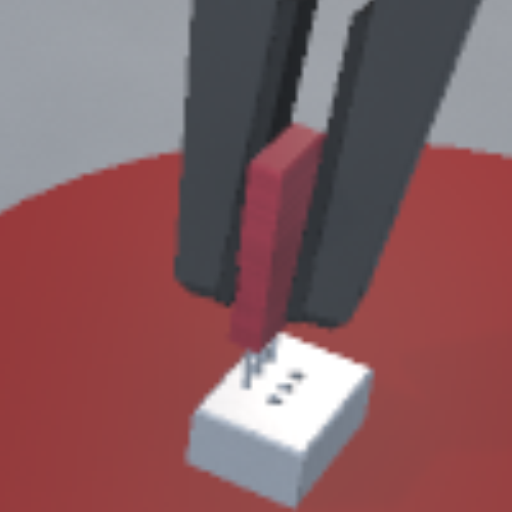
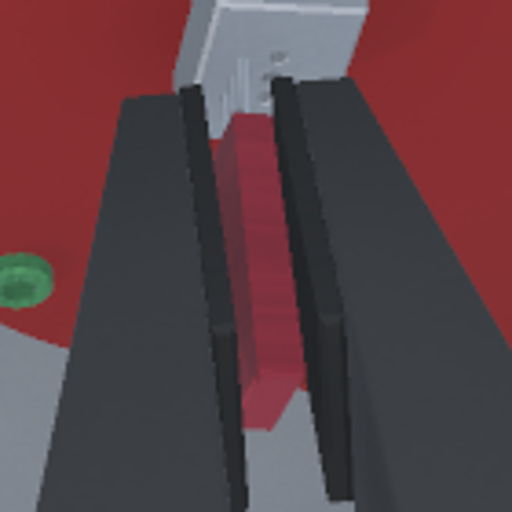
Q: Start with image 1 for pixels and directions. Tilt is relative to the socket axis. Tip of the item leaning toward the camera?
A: No

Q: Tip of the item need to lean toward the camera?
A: Yes

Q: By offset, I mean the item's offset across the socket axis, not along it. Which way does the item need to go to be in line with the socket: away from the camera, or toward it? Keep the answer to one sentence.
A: It needs to go toward the camera.

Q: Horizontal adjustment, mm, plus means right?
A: 3.0 mm

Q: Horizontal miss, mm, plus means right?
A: -3.0 mm

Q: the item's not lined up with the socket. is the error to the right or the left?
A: to the left

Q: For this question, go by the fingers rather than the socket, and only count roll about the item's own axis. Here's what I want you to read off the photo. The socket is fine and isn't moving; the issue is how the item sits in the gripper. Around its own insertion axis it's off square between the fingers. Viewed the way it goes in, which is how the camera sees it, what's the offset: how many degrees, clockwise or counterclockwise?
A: 16 degrees clockwise

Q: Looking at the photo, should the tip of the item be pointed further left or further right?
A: It should be pointed further left.
